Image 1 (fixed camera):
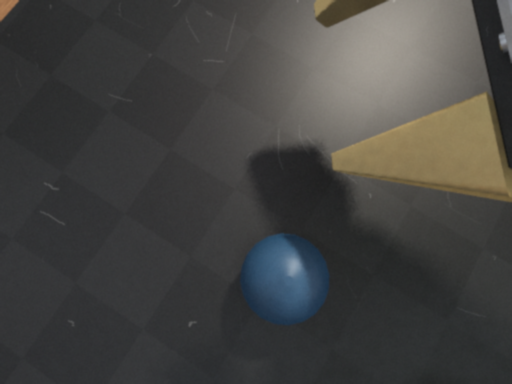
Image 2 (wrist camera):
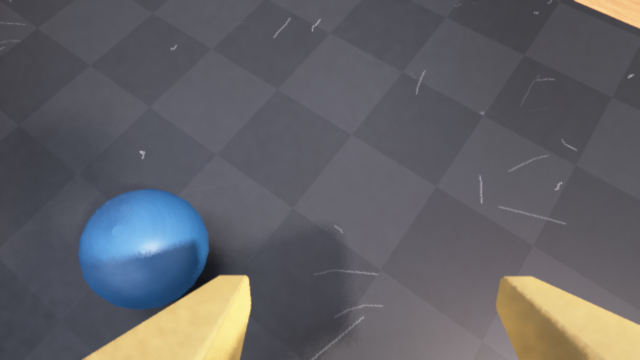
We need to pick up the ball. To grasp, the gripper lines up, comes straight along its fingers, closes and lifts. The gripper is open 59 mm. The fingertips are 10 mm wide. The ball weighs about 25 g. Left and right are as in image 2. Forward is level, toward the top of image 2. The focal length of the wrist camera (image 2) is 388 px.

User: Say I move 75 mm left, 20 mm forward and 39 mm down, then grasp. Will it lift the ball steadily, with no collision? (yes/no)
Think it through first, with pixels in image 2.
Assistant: Open fingertips: (66, 249) and (229, 249)
Their height above the table: 25 mm
Way in: clear.
The fingers overlap it by 18 mm from their tips.
Width at the pads: 41 mm
Once gripped, the pads press on it about 15° from head-on.
Weight: about 25 g
Center of mass: (147, 247)
The pads can hold that.
Answer: yes
